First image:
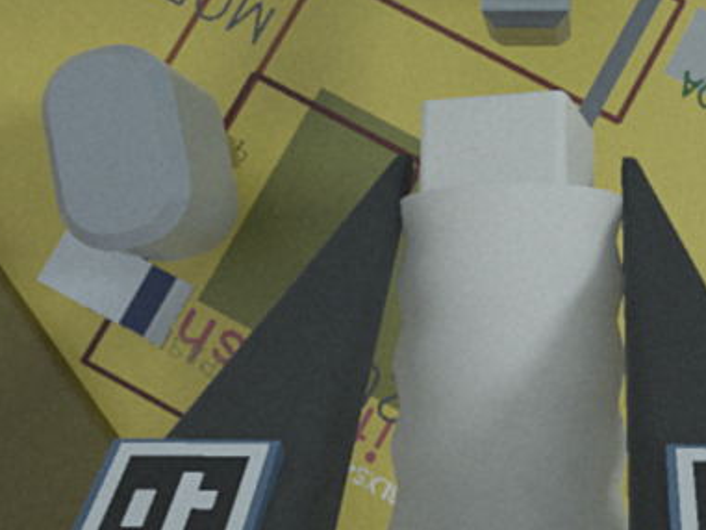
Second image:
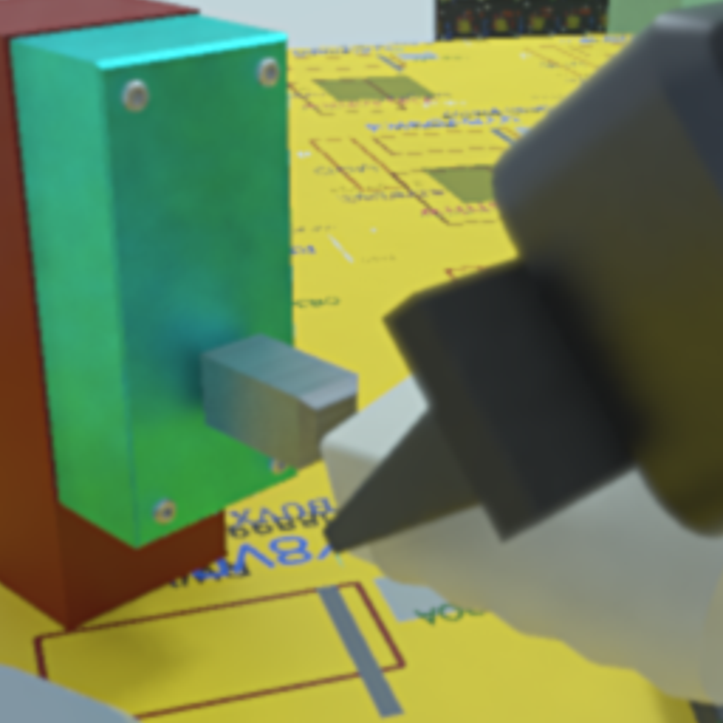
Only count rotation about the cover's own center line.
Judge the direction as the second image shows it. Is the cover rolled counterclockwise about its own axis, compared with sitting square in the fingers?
yes
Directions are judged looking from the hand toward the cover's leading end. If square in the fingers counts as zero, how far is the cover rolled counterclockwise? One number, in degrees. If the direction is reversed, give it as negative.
12
